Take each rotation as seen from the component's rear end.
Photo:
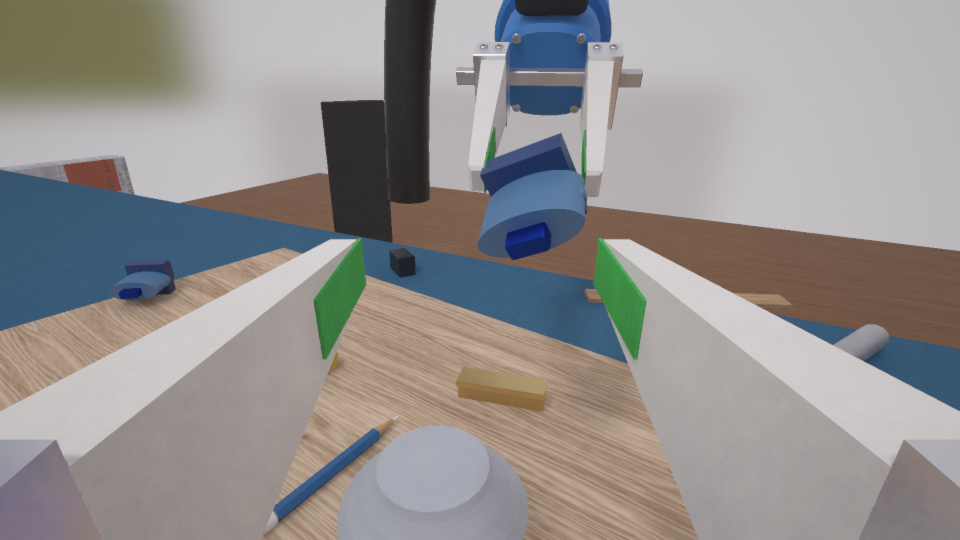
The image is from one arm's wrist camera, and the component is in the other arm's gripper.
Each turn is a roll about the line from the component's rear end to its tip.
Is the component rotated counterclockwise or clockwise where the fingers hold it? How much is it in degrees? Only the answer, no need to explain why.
24° clockwise
